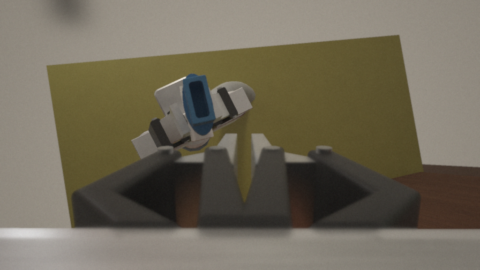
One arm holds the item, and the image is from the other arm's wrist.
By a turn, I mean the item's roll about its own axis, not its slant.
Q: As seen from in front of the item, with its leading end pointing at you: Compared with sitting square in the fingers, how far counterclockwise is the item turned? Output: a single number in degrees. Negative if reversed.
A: -14
